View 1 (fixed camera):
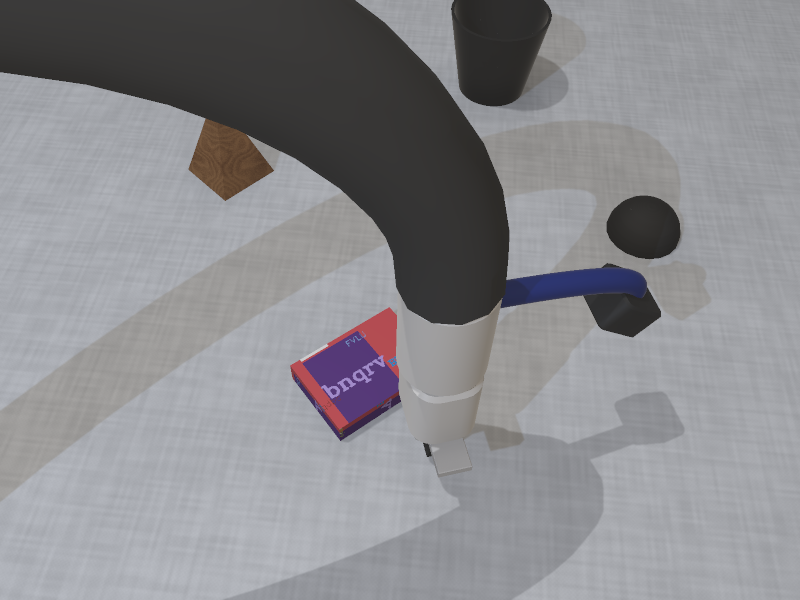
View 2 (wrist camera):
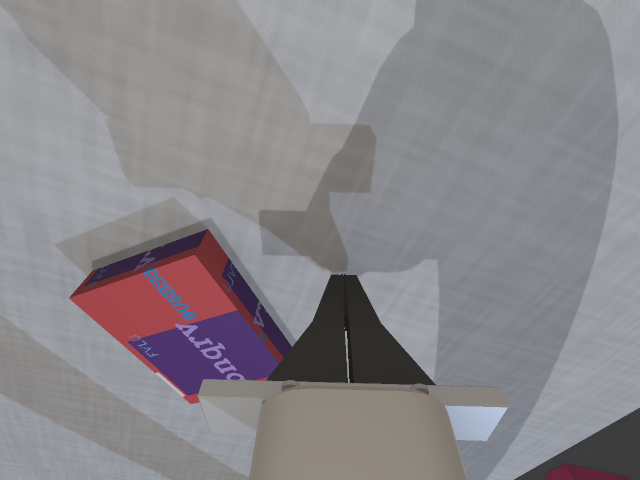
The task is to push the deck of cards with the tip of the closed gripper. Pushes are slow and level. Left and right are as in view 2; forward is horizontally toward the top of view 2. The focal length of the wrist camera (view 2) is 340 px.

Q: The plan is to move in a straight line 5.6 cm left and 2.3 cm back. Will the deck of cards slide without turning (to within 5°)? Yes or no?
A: Yes
